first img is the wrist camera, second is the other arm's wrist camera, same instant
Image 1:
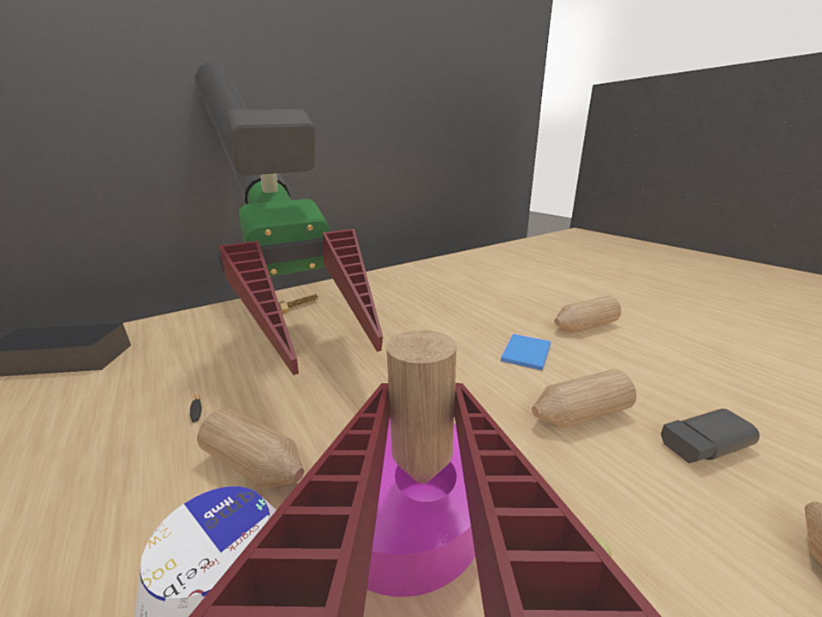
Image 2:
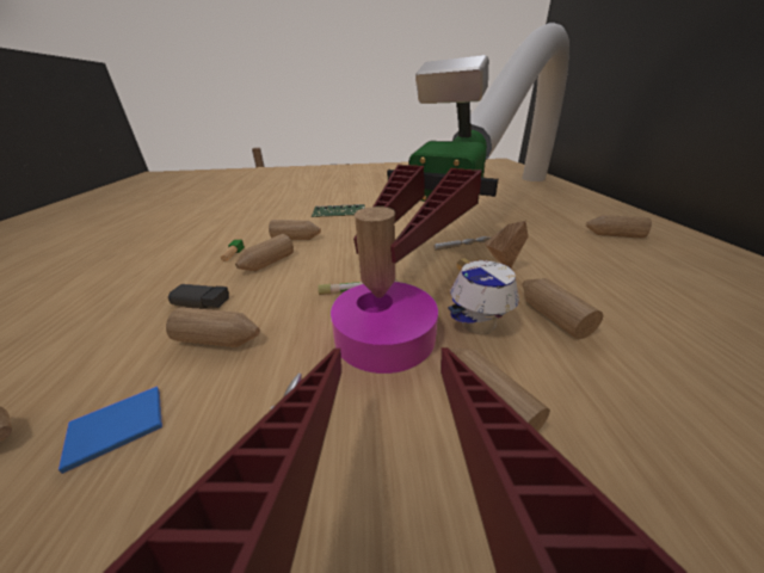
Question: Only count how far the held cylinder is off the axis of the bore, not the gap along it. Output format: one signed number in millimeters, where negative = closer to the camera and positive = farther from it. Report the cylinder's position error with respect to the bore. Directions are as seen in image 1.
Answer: -5.1
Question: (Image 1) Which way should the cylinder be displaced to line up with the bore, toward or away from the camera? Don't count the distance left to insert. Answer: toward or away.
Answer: away
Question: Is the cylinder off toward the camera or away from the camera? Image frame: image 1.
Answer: toward the camera
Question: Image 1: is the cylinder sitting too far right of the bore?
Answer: no
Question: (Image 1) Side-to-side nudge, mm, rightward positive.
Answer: 1.5 mm
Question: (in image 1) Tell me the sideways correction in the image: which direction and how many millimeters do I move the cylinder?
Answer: Right, 1.5 mm
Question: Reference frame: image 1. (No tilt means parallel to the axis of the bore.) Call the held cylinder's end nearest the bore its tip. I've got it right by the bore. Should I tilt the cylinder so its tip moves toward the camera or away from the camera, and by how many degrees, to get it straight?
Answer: Tip away from the camera, 2°
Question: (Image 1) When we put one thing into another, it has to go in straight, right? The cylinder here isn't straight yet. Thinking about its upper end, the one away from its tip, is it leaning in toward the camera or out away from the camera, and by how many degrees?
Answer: Out away from the camera, 2 degrees.
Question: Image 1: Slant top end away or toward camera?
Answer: toward
